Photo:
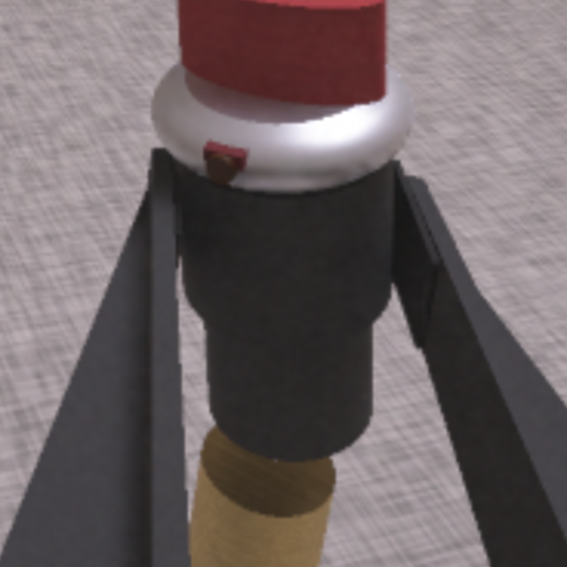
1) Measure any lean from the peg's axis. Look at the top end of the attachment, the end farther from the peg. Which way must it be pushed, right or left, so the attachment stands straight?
Right
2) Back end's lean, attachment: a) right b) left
b
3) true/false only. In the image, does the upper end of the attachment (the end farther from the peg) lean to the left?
true
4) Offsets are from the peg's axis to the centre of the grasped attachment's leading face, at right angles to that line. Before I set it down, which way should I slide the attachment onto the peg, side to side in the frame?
Left
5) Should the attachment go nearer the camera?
Yes
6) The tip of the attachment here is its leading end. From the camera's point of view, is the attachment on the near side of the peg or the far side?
The far side.
